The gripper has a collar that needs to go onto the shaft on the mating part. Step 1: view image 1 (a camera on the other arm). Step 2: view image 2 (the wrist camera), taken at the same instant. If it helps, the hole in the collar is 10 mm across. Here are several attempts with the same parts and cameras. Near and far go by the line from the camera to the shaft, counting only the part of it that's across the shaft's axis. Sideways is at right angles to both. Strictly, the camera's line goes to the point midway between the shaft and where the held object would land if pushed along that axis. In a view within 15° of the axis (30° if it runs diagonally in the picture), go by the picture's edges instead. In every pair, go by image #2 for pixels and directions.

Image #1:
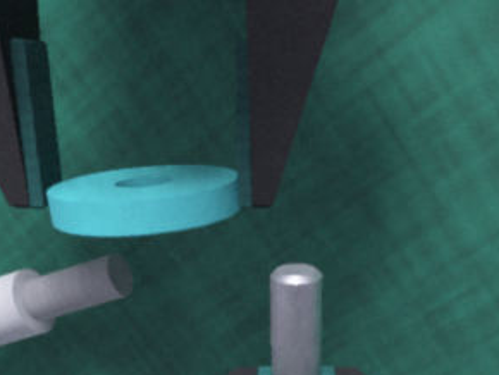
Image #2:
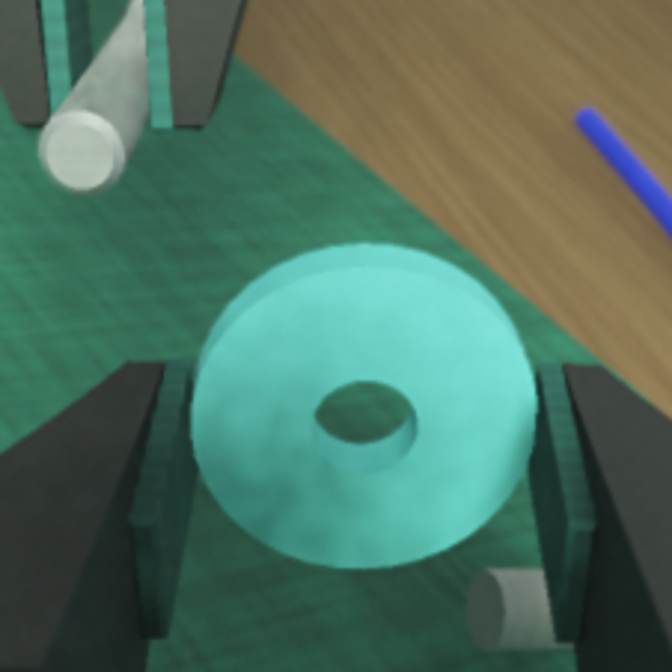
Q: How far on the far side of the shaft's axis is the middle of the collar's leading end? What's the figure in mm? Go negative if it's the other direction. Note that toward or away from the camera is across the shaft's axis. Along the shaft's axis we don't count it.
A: 16

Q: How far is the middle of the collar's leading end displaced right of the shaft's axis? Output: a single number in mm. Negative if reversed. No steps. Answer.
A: 31

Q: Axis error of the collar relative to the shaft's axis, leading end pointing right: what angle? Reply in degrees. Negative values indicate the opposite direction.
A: -4

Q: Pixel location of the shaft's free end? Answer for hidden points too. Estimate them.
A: x=79, y=156

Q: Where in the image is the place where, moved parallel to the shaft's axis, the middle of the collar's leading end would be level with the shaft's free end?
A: x=361, y=388

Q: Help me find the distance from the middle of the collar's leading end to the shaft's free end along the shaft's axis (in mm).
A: 2 mm

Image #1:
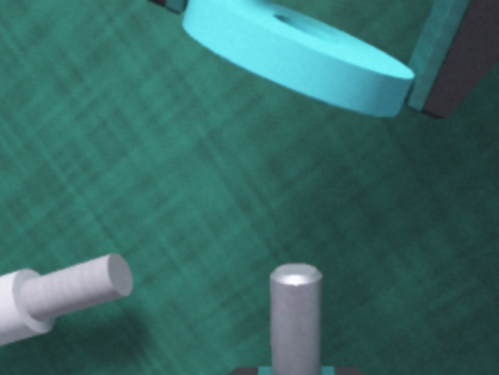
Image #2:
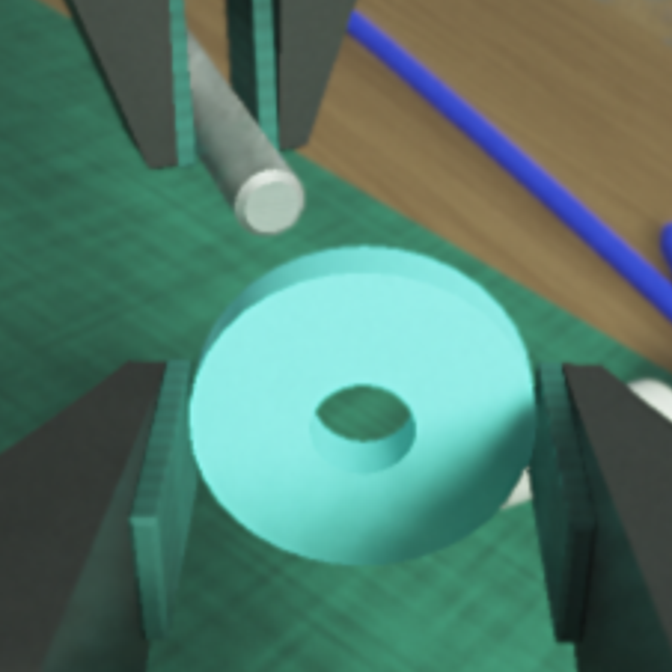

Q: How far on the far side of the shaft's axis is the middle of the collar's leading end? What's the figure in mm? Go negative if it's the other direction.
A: 7

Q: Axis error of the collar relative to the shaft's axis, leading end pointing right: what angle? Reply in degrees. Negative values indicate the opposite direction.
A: 16

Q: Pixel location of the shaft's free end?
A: x=272, y=207

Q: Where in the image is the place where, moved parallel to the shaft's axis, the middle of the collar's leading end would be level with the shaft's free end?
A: x=278, y=265

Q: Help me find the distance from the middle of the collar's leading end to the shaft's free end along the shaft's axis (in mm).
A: 27 mm

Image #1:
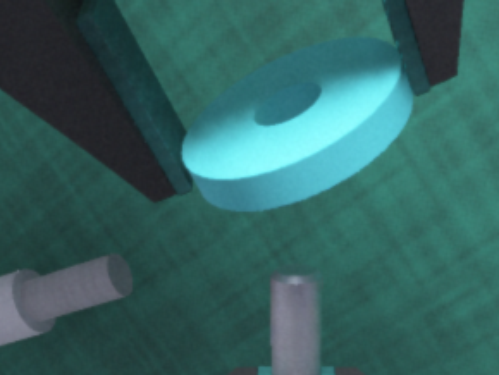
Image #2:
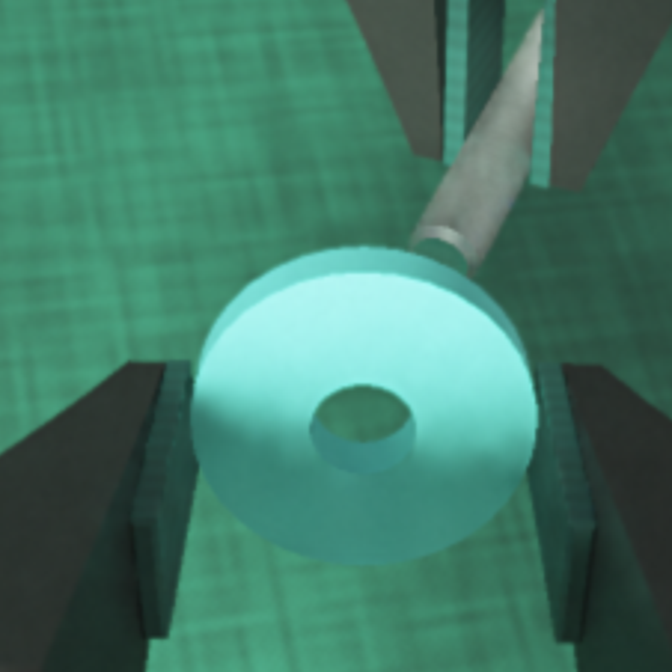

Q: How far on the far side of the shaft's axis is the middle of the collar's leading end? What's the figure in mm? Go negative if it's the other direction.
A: 2

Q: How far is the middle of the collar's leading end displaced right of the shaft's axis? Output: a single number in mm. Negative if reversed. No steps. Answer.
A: 0

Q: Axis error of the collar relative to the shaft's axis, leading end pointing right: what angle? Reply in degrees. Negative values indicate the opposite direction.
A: -14

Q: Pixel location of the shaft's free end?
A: x=440, y=260

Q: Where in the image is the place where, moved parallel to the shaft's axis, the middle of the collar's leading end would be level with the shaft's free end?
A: x=432, y=273

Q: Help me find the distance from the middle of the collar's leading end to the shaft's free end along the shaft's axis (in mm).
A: 19 mm
